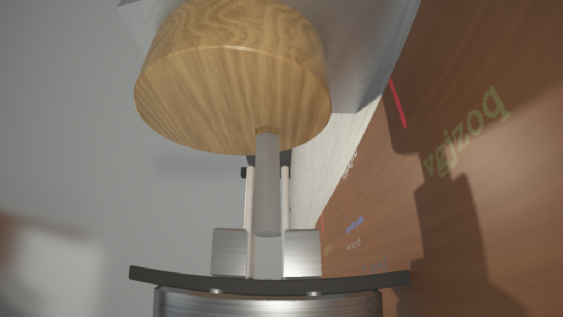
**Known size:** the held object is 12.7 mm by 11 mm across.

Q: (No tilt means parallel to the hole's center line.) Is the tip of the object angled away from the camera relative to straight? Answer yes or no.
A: yes

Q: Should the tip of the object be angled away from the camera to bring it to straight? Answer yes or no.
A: no

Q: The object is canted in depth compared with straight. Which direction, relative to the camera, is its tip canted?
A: Away from the camera

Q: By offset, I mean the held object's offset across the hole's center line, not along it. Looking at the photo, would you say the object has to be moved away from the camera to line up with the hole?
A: No

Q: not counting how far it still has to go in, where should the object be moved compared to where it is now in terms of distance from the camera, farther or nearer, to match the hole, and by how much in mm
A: nearer, 4.1 mm

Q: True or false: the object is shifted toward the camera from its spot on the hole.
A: False
